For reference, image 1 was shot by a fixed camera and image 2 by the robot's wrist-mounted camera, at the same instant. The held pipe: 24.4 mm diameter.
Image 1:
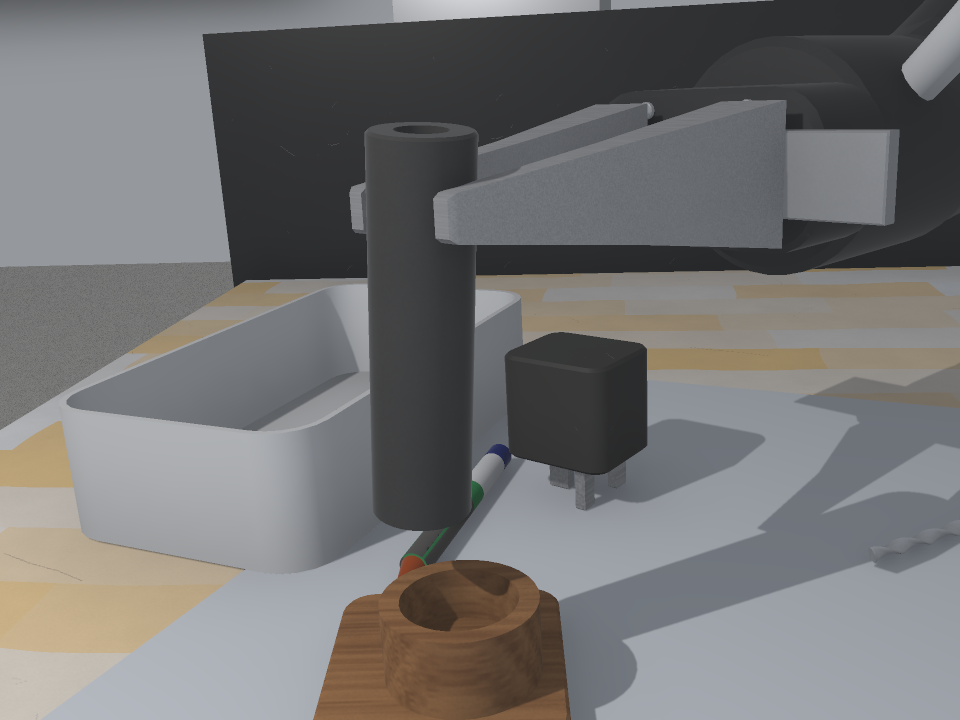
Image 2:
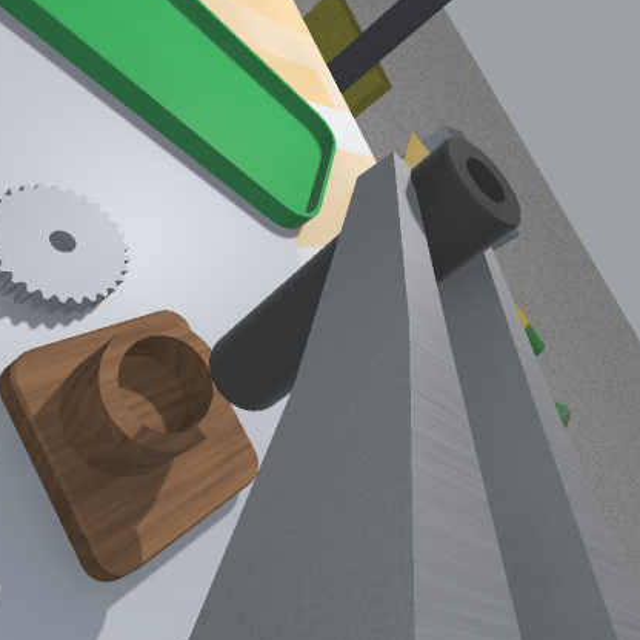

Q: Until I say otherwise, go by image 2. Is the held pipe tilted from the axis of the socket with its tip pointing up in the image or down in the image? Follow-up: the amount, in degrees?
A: 5 degrees down

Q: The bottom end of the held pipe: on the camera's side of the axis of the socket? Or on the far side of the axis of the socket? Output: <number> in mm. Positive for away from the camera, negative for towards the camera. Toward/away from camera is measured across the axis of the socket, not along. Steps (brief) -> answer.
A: Image 2: tip at (249, 370), socket at (168, 382)
Image 1: tip at (422, 505), socket at (459, 598)
Let g be the gap along the axis, d the offset away from image 2's camera, and s the offset downward in image 2
s ≈ 9.9 mm
In image 2 it looks 18.4 mm out along the axis: 0.63 g + 0.78 d - 0.03 s = 18.4
In image 1 it looks 22.9 mm out along the axis: 0.87 g - 0.02 d + 0.5 s = 22.9
Solving: g = 20.8 mm, d = 7.2 mm
=> 7.2

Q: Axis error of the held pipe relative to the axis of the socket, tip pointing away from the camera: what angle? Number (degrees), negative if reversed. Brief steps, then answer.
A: If it were straight, the held pipe would be seen about 45° from end-on
It's seen about 41° from end-on
Its tail end leans 45 - 41 = 4° towards the camera, so its tip points away from the camera
=> 4
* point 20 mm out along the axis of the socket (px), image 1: (454, 523)
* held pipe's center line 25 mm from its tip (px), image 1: (421, 413)
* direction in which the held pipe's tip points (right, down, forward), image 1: [-0.02, 0.93, 0.36]
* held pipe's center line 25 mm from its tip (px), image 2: (301, 328)
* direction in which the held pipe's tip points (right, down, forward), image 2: [-0.70, 0.55, 0.45]
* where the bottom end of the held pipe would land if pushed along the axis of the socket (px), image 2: (204, 398)
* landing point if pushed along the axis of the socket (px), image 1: (427, 581)
